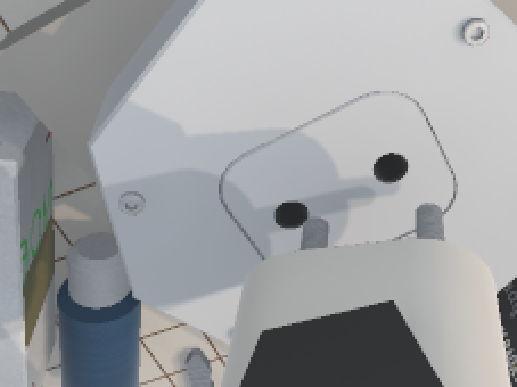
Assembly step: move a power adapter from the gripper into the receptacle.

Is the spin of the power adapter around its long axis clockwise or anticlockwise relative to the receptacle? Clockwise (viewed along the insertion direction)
Clockwise
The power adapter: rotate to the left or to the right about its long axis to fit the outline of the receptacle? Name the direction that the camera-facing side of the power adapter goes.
Left
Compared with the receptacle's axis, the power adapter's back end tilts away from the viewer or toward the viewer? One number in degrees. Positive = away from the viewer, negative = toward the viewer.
5
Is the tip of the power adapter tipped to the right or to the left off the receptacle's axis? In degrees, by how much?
Right, 13°
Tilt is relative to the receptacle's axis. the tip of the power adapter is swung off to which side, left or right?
right
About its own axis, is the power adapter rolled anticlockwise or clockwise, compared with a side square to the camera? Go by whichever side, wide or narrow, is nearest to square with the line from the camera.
Anticlockwise
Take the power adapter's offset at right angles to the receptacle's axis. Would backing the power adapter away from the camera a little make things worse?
Yes
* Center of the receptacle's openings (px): [340, 192]
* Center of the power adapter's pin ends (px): [371, 217]
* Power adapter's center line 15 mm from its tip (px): [369, 288]
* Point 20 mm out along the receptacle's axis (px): [359, 270]
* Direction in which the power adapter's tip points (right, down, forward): [0.09, -0.62, 0.78]
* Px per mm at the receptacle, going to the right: 5.8
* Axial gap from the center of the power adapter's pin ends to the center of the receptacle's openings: 0.49 cm
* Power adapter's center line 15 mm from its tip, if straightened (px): [389, 279]
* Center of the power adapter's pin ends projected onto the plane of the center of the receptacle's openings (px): [366, 200]
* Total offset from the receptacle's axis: 0.50 cm
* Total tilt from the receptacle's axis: 14°
